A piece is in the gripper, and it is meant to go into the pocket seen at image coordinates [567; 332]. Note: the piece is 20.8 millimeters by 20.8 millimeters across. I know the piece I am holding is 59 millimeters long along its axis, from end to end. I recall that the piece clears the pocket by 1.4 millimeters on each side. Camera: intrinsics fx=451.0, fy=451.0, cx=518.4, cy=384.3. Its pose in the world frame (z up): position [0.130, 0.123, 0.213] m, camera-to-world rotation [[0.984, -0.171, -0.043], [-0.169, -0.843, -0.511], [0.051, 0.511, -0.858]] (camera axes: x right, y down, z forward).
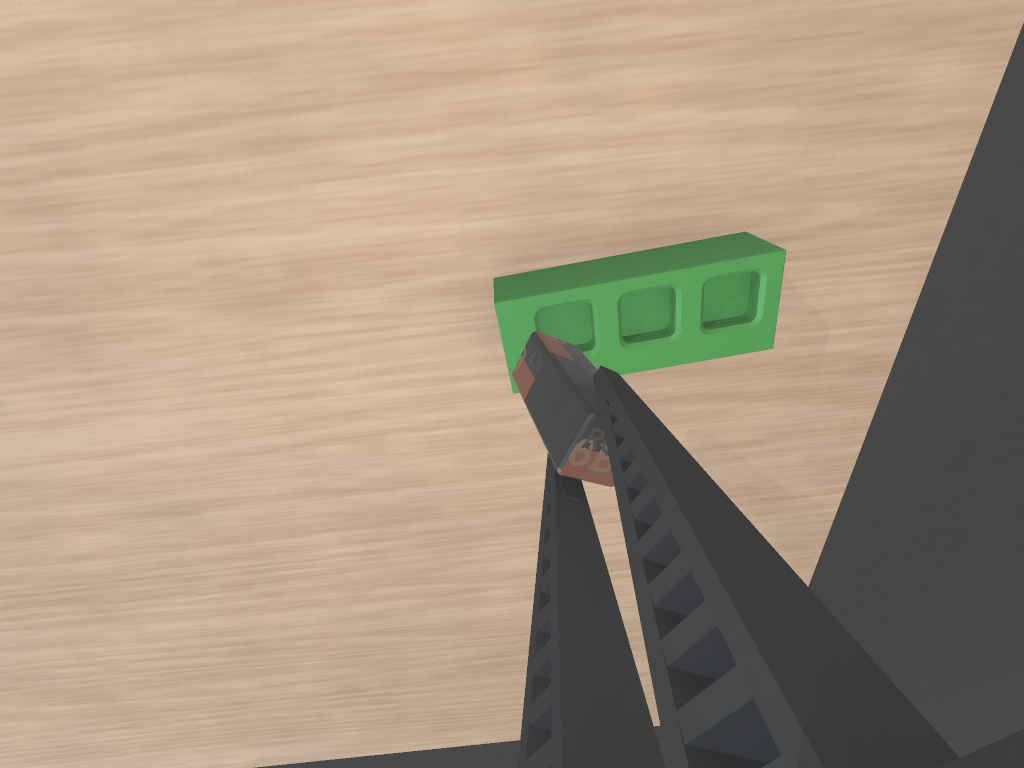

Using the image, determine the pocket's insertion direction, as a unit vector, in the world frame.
[0.00, 0.00, -1.00]

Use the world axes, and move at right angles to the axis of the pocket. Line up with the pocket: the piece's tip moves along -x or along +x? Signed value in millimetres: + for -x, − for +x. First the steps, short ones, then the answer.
Move right ≈ 12.3 mm, along [0.99, 0.12, 0.00]
Move farther from the camera ≈ 3.4 mm, along [0.12, -0.99, 0.00]
x: 12.3 × 0.99 + 3.4 × 0.12 = 12.6 mm
=> -12.6

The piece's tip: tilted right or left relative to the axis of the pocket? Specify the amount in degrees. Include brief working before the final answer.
Tip at (544, 361)
50 mm back along its center line: (592, 434)
If it were straight, that would be at (562, 442)
The difference has a component of 31.6 px right
At about 3.49 px/mm, that's 31.6 / 3.49 = 9.1 mm
Its rear end leans asin(9.1 / 50) = 10° that way, so its tip points left
=> Left, 10 degrees

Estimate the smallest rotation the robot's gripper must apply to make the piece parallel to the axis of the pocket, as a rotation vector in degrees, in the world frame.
[0, -10, 0]

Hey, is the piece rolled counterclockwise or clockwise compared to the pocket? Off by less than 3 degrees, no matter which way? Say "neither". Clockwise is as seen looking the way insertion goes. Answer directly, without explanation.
Clockwise

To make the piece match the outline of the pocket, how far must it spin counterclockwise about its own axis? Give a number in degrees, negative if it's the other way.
+36

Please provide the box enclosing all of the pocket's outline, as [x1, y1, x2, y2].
[537, 301, 597, 360]

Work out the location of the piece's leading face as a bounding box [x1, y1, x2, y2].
[512, 331, 577, 389]

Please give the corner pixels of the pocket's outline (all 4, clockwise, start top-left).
(537, 311), (592, 301), (597, 351), (544, 360)

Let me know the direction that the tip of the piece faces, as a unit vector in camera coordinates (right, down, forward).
[-0.23, -0.47, 0.85]

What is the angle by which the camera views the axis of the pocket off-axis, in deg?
26 degrees

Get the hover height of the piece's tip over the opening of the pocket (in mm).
26.2 mm

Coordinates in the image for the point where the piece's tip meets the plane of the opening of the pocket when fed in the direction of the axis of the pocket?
(538, 333)
